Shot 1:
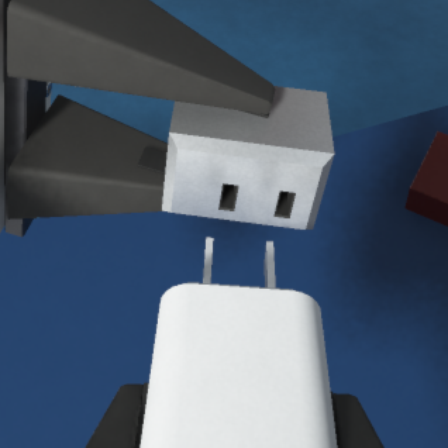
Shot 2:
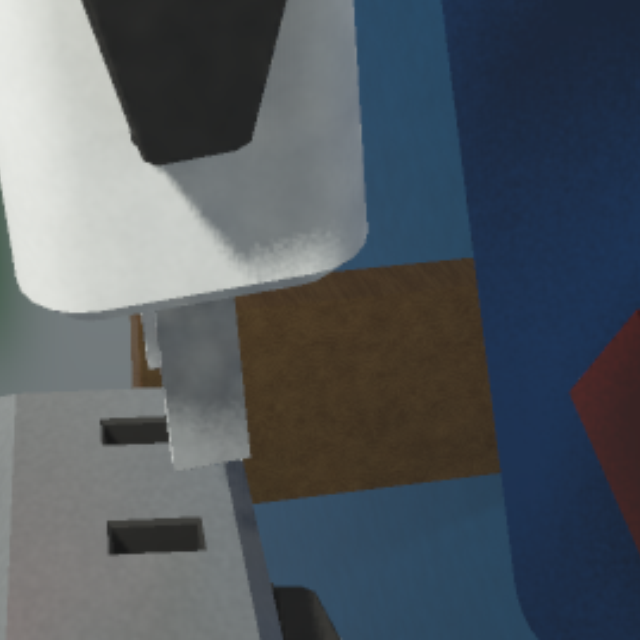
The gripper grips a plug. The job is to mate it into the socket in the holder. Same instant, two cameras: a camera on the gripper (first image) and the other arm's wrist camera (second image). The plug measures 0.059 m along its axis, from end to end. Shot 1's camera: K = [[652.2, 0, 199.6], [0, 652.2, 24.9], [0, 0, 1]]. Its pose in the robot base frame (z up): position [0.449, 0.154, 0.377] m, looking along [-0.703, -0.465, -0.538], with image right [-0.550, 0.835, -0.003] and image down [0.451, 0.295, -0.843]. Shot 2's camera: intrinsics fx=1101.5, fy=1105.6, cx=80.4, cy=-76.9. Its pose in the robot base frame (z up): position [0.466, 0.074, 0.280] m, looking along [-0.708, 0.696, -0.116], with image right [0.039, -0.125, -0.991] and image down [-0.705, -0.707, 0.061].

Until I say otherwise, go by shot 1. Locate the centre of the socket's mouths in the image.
x=256, y=201
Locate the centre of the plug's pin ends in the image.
x=238, y=249
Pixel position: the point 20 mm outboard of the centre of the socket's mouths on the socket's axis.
x=256, y=278
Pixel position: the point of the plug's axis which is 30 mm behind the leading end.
x=237, y=380
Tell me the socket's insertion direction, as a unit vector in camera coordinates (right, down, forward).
[0.08, -0.54, 0.84]
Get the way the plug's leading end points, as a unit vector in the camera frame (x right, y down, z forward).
[0.06, -0.45, 0.89]
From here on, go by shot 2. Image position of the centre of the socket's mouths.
x=149, y=479
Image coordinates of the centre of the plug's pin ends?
x=195, y=408
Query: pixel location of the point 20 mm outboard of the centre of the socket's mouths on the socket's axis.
x=147, y=294
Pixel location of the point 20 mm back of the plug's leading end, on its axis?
x=172, y=206
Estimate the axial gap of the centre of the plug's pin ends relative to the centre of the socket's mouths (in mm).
10.5 mm
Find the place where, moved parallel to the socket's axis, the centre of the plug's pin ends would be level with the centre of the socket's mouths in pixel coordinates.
x=195, y=505
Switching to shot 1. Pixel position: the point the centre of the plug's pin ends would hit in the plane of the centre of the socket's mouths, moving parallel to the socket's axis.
x=240, y=211
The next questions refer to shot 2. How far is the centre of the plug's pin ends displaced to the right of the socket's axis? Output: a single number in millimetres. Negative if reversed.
4.2
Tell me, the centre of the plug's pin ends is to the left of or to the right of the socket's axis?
Right
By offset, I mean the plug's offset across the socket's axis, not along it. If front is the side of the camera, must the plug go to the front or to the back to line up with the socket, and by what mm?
To the back, 2.8 mm.
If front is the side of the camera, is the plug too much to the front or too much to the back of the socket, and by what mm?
Too much to the front, 2.8 mm.
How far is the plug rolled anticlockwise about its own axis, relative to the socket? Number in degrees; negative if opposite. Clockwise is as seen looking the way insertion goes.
4
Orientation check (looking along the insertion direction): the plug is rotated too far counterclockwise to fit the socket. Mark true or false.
True
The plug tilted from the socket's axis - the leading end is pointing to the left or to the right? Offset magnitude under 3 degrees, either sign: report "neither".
Right
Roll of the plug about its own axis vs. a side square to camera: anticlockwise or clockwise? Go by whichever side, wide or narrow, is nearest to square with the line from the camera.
Anticlockwise
